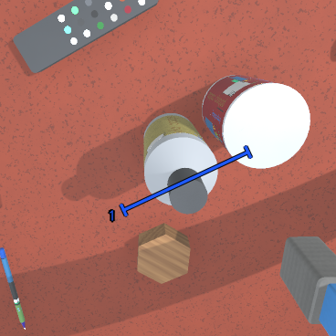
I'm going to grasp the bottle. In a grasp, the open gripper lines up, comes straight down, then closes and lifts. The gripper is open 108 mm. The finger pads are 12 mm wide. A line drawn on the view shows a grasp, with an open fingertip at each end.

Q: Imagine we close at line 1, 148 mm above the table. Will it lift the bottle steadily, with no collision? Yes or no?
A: Yes
